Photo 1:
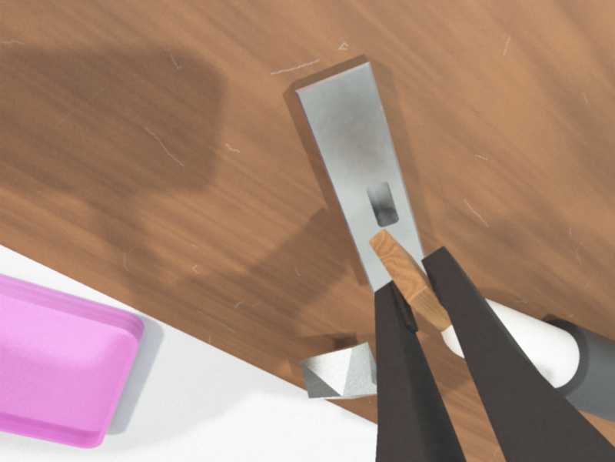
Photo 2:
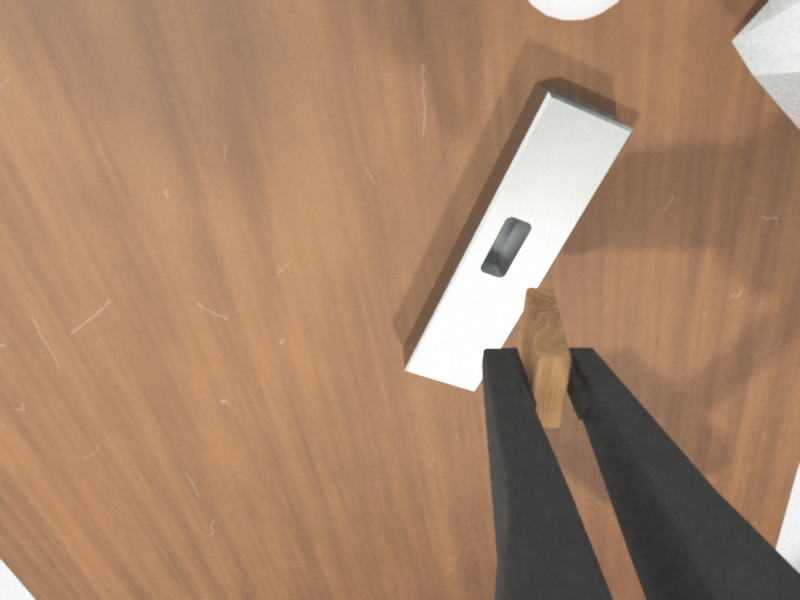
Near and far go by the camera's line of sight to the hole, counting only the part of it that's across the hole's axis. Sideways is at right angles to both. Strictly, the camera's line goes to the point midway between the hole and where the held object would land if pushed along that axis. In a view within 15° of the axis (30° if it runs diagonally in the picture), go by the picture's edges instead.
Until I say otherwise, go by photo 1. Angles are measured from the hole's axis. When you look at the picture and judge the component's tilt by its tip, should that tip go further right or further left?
The tip should go further right.
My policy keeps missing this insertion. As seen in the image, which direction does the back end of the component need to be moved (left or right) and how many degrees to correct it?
Left, 10 degrees
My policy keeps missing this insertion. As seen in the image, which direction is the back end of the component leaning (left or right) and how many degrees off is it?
Right, 10 degrees
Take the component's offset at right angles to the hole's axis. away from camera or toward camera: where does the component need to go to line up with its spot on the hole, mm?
away from camera, 2 mm
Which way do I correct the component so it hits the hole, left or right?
right
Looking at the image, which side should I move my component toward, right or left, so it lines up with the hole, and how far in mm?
Right, 3 mm
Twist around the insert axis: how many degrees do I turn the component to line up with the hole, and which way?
21°, clockwise
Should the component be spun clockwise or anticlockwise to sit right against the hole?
clockwise
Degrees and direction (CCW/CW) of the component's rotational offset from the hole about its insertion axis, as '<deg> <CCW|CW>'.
21 CCW
